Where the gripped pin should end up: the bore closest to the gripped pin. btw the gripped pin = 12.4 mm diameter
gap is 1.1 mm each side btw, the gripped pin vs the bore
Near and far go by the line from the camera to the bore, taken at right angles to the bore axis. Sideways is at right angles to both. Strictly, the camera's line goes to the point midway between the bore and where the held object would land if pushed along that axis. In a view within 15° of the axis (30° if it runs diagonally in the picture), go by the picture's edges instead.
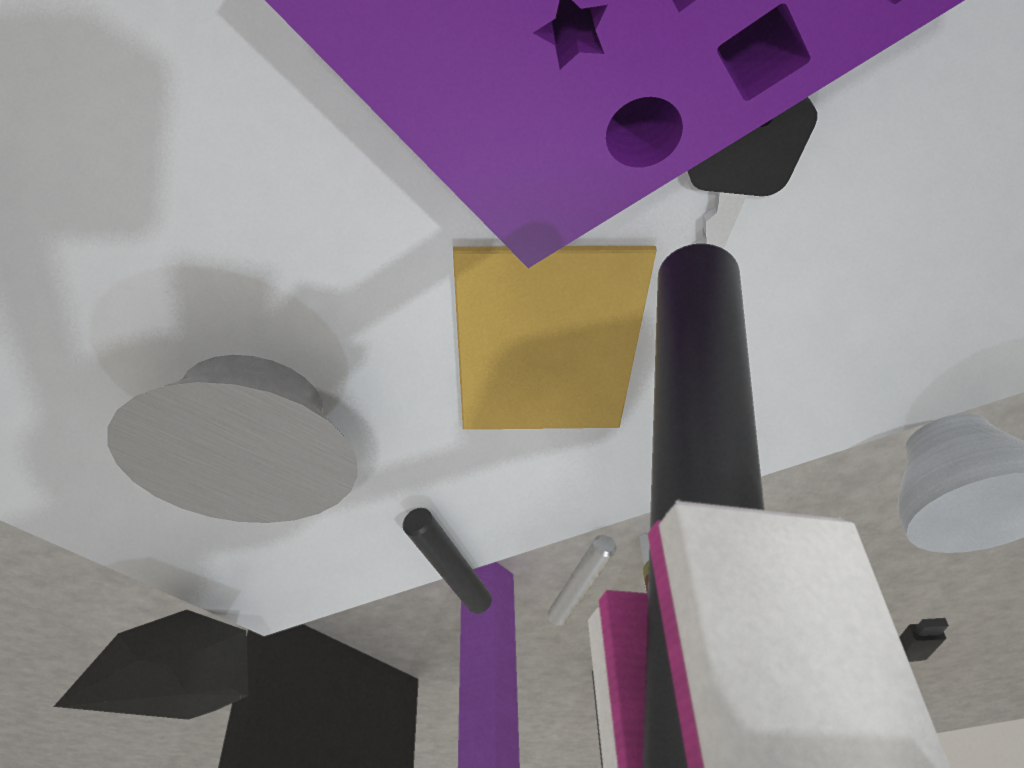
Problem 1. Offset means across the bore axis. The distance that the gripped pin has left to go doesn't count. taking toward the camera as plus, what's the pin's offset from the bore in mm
-3 mm
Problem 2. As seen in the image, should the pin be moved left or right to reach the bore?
Left
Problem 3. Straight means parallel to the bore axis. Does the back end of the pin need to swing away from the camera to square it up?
Yes
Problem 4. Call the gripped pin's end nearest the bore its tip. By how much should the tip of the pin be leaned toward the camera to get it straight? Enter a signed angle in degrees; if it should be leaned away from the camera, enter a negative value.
7°
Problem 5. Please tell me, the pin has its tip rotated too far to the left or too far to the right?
Too far to the right.
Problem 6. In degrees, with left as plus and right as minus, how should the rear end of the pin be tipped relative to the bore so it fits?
-9°
